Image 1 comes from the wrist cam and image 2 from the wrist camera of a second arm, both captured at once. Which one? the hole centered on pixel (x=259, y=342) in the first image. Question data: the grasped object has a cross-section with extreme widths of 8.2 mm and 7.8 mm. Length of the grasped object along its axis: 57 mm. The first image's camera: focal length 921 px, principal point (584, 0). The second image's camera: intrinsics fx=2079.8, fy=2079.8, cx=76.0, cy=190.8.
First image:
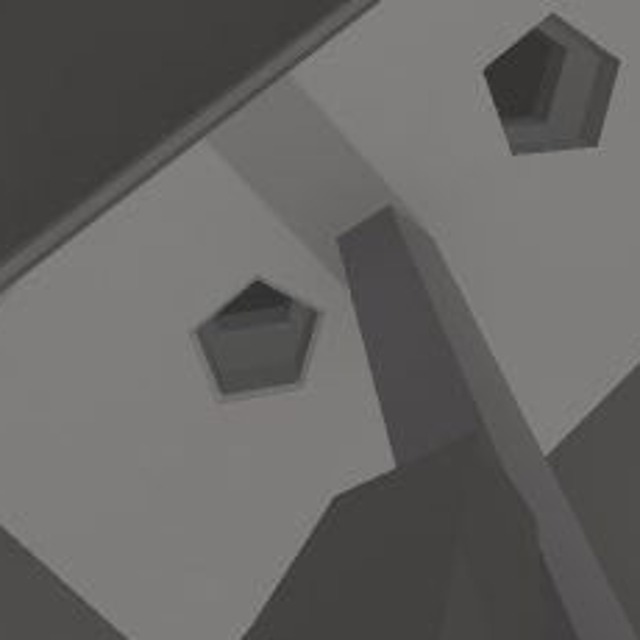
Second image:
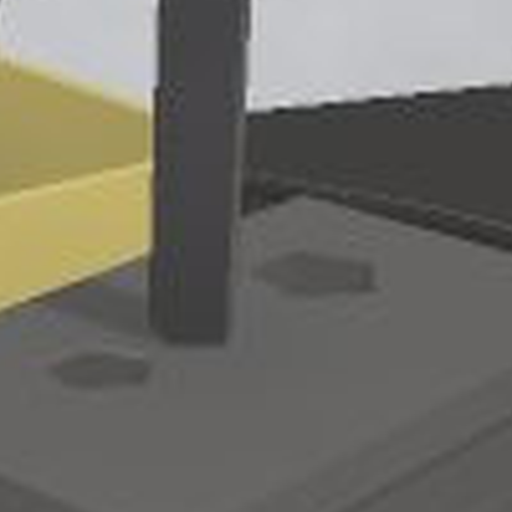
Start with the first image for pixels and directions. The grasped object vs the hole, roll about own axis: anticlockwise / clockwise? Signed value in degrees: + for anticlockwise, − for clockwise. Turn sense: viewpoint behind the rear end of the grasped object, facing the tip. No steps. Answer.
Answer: -7
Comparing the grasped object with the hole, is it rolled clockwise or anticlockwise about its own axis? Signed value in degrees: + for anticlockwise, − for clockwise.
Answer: -7
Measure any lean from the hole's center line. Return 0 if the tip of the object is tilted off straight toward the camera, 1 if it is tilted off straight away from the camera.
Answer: 0
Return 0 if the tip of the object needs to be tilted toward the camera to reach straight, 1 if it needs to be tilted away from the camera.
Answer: 1
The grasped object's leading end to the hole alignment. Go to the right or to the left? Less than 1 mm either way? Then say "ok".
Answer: left
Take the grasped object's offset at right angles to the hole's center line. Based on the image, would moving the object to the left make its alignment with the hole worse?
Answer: No
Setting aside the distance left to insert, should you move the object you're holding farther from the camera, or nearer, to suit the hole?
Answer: Farther
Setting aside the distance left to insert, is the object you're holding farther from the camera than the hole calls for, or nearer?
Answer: Nearer
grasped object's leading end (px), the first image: (383, 252)
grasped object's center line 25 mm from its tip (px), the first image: (447, 424)
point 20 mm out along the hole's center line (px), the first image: (274, 463)
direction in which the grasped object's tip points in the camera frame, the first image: [-0.35, -0.16, 0.92]
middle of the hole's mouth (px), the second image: (99, 366)
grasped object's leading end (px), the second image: (193, 327)
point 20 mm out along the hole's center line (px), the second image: (101, 152)
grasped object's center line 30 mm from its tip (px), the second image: (205, 25)
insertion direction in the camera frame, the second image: [-0.01, 0.95, 0.32]
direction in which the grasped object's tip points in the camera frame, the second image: [-0.01, 0.90, 0.44]
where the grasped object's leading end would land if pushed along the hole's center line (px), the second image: (193, 333)
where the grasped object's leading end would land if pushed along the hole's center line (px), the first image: (382, 250)
